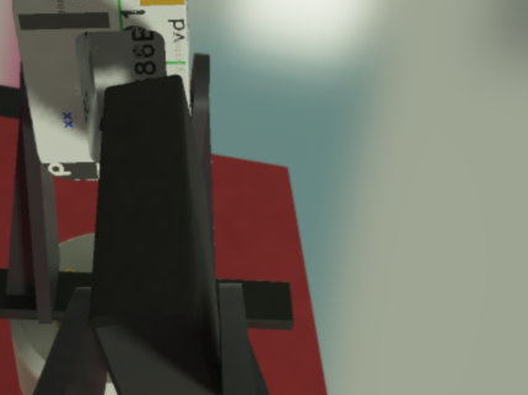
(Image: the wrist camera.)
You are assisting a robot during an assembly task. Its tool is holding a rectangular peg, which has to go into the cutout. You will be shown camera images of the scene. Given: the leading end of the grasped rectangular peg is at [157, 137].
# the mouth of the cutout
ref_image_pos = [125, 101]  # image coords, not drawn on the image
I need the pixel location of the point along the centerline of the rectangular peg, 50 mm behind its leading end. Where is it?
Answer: [161, 284]
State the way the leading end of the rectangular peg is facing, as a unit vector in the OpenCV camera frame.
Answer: [-0.07, -0.67, 0.74]
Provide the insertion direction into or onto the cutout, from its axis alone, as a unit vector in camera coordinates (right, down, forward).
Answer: [-0.02, -0.61, 0.79]
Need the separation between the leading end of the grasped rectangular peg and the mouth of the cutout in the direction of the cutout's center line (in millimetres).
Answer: 11.8 mm
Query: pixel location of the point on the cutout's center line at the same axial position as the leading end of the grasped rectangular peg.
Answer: [121, 123]
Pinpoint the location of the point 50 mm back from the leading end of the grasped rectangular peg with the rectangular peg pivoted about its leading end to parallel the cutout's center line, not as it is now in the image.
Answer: [147, 268]
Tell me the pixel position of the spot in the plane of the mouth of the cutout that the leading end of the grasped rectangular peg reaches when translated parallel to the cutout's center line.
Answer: [159, 114]
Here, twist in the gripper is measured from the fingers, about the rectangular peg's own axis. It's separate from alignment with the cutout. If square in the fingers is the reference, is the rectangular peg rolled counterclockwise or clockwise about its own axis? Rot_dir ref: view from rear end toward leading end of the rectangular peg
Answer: counterclockwise
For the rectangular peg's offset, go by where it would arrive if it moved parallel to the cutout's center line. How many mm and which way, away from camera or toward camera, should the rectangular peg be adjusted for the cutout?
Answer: 2.3 mm toward the camera.
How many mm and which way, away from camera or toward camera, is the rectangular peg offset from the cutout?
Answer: 2.3 mm away from the camera.
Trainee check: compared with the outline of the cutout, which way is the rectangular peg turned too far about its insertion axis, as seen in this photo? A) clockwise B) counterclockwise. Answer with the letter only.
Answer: B
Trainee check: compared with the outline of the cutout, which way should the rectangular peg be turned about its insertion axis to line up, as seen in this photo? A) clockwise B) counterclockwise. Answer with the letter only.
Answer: A
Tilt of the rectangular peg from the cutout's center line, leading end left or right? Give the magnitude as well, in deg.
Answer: left, 3°
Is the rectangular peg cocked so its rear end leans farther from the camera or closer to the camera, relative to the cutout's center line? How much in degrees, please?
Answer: farther, 4°
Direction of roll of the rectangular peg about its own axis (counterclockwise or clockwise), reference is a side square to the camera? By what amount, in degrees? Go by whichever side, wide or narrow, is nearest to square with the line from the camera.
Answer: counterclockwise, 11°
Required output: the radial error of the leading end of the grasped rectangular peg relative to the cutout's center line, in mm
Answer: 8.8 mm
